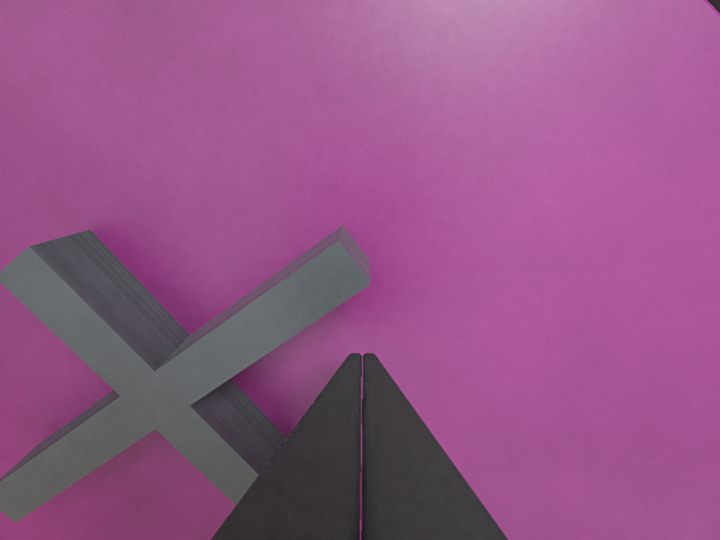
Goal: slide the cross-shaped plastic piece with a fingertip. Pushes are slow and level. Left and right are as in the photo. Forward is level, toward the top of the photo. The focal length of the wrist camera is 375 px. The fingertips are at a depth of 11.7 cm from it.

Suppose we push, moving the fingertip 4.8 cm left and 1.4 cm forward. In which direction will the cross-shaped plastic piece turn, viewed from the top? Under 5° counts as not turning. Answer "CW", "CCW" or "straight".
CCW

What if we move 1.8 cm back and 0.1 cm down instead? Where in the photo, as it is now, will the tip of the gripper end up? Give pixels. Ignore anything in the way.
(362, 407)

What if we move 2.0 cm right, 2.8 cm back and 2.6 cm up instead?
(434, 502)

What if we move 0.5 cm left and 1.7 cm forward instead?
(346, 310)

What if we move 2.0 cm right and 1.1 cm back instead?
(424, 391)
